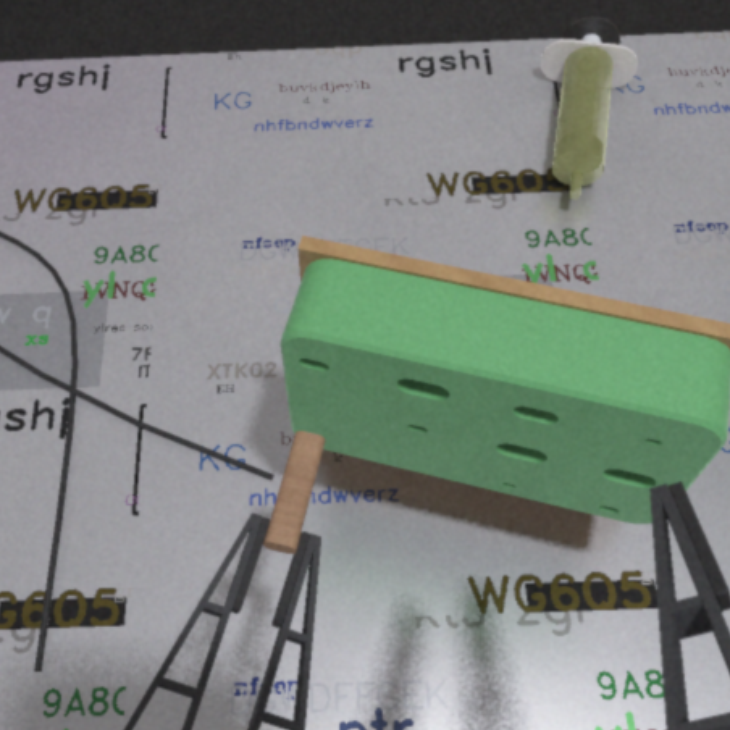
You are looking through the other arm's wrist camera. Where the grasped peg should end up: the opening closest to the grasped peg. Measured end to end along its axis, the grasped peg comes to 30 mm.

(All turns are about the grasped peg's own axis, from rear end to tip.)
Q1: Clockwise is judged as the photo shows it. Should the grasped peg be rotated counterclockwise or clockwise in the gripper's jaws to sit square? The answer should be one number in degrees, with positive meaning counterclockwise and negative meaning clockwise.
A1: -11
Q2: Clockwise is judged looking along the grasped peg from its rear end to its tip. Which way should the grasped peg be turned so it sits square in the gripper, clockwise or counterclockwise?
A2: Clockwise
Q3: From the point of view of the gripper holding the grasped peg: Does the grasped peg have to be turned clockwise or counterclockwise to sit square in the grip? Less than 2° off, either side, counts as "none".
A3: Clockwise
